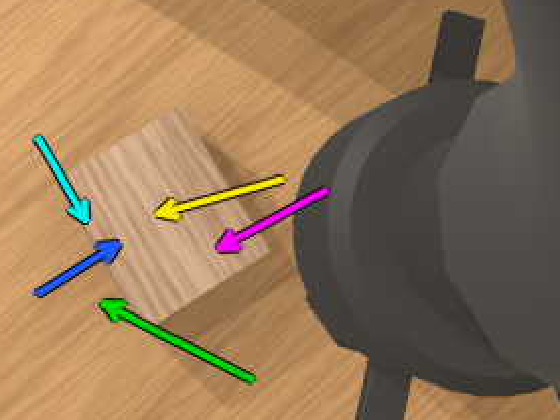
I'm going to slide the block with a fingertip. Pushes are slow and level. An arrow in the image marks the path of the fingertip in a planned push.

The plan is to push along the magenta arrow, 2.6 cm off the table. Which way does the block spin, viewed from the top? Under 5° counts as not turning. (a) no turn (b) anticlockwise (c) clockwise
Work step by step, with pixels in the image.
The push goes from [325, 190] to [220, 247].
In the image, it goes mostly left.
The center of mass is at [159, 216].
The push's line passes below the center of mass.
Pushing left, below the center of mass, turns it clockwise.
Answer: c
